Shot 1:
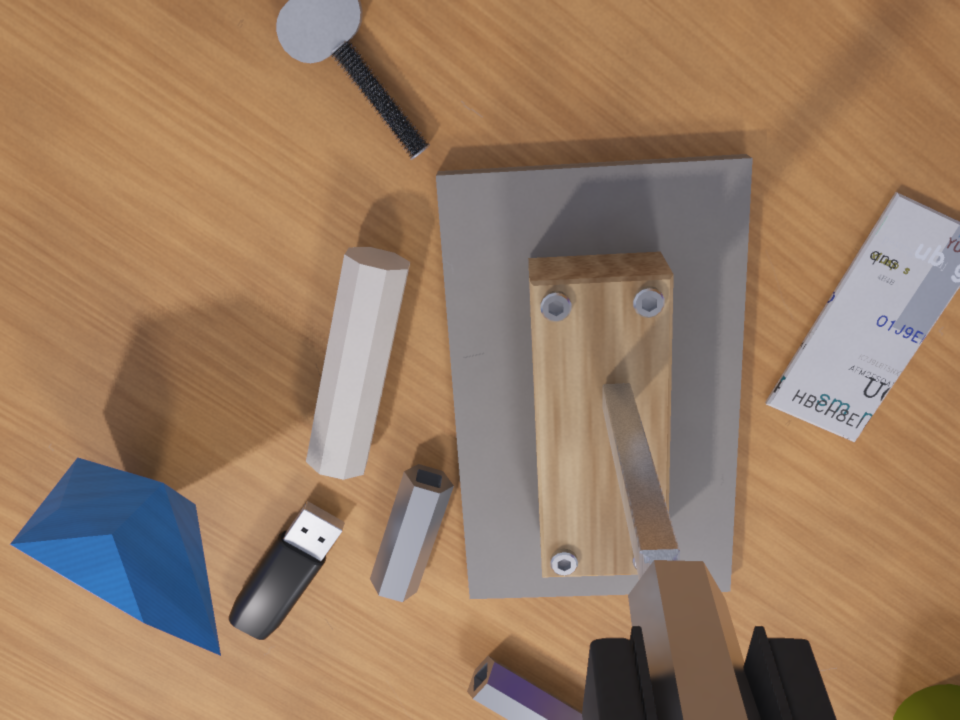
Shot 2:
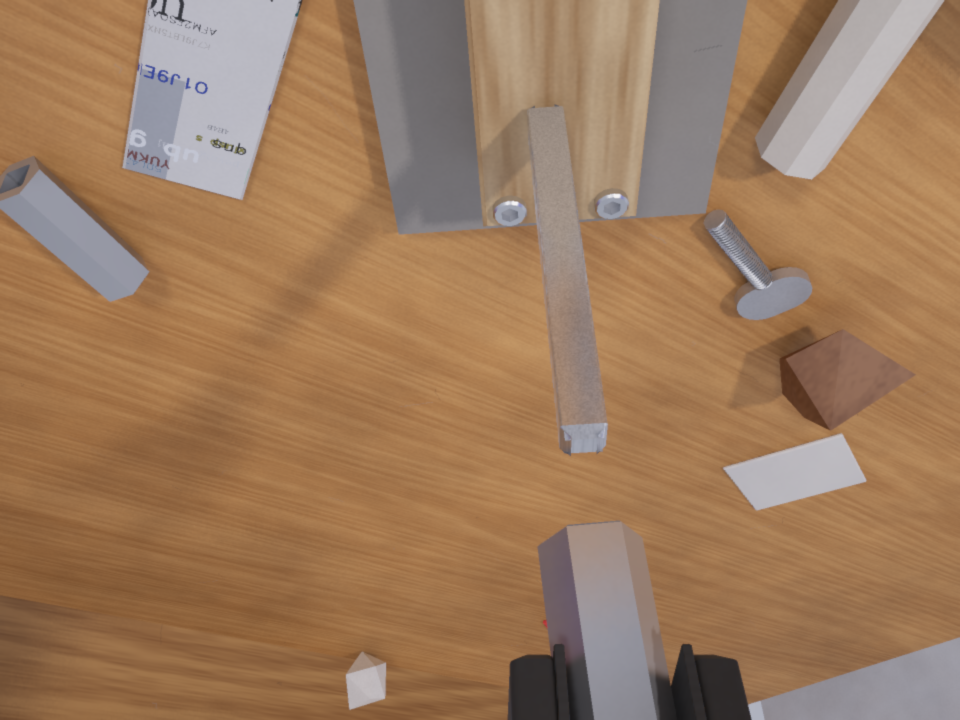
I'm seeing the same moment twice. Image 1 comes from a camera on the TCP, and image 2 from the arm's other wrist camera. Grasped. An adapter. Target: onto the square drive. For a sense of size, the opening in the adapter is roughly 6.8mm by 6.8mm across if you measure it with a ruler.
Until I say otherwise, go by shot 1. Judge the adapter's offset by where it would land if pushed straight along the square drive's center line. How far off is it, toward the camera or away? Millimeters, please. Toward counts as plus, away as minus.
+4 mm
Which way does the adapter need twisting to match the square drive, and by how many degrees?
Clockwise, 28°
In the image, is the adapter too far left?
No
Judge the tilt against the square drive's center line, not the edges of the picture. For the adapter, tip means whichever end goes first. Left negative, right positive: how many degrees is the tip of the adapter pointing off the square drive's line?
2°
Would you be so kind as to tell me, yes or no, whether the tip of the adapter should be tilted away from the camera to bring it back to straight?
No
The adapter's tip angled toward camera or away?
away
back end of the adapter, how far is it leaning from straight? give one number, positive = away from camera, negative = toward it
-4°
